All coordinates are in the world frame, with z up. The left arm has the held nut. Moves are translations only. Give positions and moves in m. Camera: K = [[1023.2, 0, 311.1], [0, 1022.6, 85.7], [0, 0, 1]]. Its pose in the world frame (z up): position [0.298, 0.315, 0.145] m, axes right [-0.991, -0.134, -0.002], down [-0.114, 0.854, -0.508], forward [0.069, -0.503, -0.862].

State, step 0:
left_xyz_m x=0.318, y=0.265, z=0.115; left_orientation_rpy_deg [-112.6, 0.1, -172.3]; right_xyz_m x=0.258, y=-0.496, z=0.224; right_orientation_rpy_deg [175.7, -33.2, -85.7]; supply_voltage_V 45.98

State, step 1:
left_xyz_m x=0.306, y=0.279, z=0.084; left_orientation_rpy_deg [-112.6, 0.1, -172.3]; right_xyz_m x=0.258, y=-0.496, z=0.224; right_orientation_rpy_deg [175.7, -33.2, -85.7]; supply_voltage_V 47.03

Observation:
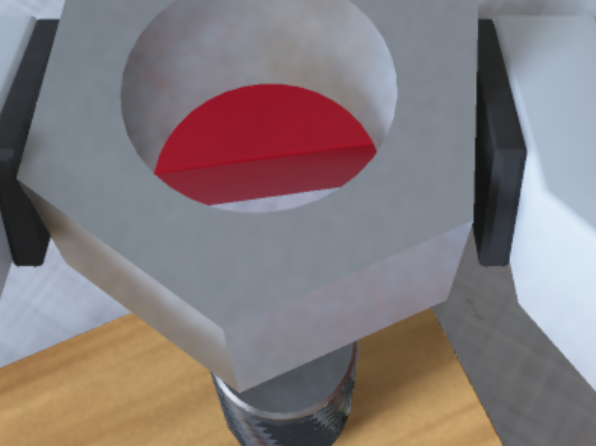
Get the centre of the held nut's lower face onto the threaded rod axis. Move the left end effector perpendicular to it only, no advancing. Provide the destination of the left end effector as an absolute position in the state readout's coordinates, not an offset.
x=0.306, y=0.279, z=0.084

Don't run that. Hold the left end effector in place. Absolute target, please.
x=0.306, y=0.279, z=0.084
